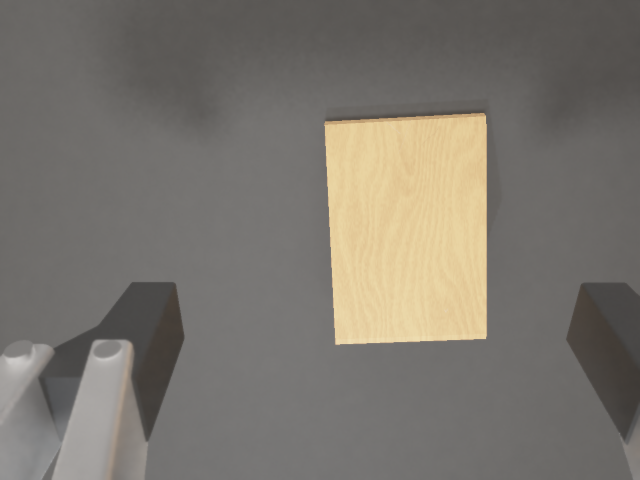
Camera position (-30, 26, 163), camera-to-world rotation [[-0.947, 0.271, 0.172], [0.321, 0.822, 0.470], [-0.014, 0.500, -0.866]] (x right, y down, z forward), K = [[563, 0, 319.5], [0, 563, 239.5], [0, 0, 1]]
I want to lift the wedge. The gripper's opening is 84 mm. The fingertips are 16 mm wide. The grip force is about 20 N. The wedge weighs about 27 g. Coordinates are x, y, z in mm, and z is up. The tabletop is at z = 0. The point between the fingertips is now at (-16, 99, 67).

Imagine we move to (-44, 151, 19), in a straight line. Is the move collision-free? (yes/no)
no

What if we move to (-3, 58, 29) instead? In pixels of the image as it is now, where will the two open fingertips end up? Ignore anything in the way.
(95, 104) and (440, 102)

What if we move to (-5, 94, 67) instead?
(122, 308) and (514, 309)
